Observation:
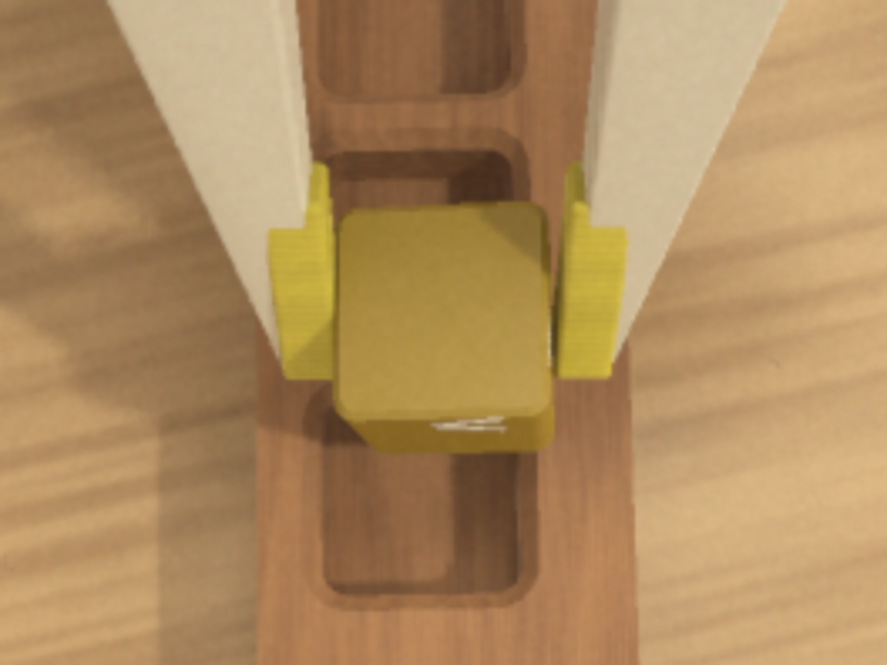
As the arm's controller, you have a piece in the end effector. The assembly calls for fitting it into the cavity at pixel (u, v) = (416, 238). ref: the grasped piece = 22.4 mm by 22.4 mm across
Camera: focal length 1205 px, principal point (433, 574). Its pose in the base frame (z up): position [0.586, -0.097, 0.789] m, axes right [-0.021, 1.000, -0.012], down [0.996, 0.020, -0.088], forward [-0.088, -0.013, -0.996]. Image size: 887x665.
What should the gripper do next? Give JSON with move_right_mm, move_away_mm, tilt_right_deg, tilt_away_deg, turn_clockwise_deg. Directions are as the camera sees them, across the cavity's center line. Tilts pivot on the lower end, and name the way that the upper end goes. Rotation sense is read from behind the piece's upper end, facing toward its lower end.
{"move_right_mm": -5.1, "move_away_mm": 16.3, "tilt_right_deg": 6, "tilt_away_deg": 2, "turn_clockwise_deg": -1}
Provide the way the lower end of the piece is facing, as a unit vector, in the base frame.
[-0.03, 0.10, -0.99]
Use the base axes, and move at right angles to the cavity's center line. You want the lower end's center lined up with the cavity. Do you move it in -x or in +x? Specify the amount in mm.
-x, 16.1 mm
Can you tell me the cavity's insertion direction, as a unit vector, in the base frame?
[0.00, 0.00, -1.00]
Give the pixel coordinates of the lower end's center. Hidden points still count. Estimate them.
(460, 362)
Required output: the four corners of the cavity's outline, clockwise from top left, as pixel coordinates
(316, 145), (513, 141), (517, 333), (318, 337)
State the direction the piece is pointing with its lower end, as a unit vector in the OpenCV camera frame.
[0.11, 0.06, 0.99]
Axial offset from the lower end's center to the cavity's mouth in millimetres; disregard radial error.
1.5 mm
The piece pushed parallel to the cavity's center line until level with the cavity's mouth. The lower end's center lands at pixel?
(460, 366)
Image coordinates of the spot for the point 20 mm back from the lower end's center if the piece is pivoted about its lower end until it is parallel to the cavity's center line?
(463, 313)
